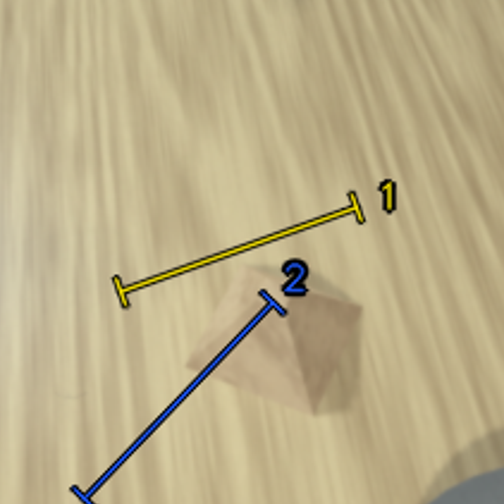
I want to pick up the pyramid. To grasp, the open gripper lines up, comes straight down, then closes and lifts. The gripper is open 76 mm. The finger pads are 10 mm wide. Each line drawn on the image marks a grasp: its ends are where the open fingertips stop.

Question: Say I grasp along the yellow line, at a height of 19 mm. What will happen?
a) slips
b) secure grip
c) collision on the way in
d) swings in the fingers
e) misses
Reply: e
